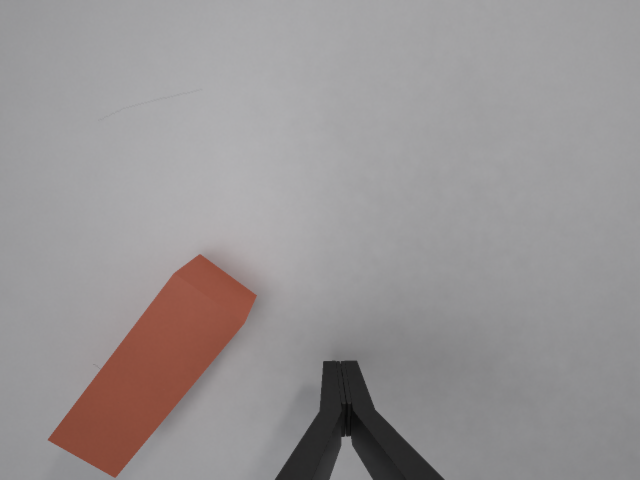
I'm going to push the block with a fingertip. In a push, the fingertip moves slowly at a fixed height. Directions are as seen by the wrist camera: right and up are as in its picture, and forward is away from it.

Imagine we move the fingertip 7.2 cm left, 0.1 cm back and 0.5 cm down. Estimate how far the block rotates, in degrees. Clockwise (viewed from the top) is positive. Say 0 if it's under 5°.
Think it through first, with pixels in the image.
The push goes from [339, 375] to [149, 389].
In the image, it goes mostly left.
The center of mass is at [158, 363]. Projected to the push's height, it's at [161, 359].
The push's line passes below the center of mass.
Pushing left, below the center of mass, turns it clockwise.
Answer: 23

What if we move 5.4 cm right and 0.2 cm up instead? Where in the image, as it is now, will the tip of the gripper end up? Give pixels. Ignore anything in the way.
[483, 369]

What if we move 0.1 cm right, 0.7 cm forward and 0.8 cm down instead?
[340, 388]

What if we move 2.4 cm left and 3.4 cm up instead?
[276, 286]

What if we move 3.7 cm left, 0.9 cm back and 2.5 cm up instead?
[236, 313]
